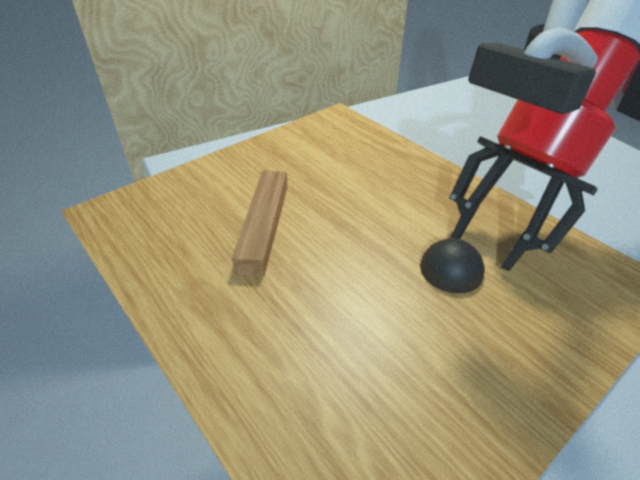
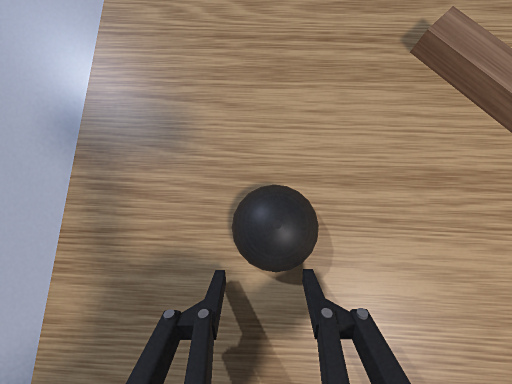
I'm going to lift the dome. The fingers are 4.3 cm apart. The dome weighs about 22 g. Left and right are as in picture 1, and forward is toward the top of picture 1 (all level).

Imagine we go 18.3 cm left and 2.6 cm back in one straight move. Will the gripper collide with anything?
Yes.
